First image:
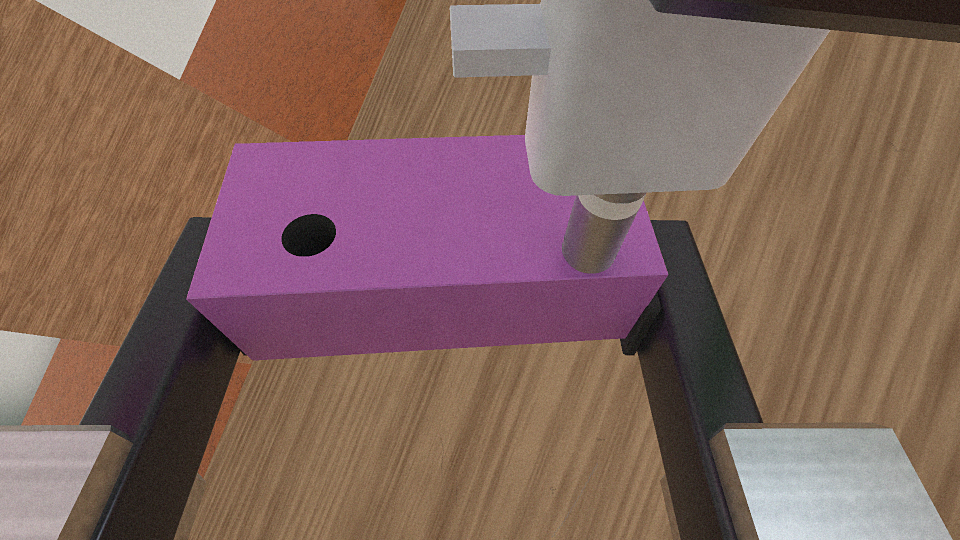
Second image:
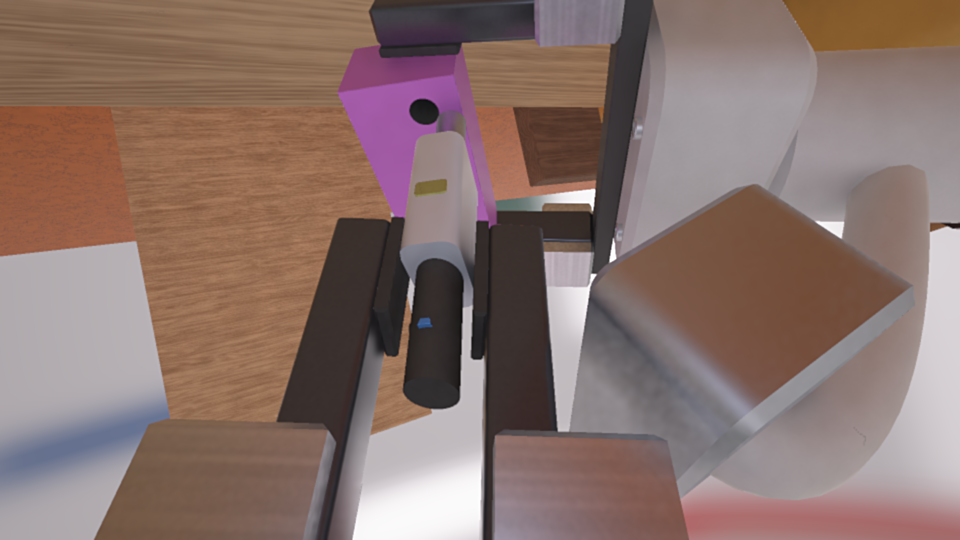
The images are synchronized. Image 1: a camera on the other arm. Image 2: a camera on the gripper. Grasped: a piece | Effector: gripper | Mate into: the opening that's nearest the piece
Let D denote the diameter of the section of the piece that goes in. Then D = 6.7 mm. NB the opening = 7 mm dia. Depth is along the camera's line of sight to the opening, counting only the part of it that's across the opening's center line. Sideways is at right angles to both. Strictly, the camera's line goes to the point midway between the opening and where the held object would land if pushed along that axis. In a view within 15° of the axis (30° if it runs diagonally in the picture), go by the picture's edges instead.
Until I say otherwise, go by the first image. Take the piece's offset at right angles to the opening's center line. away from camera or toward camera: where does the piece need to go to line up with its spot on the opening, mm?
away from camera, 6 mm
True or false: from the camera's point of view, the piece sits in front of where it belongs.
True
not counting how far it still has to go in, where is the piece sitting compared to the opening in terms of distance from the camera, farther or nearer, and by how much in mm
nearer, 6 mm
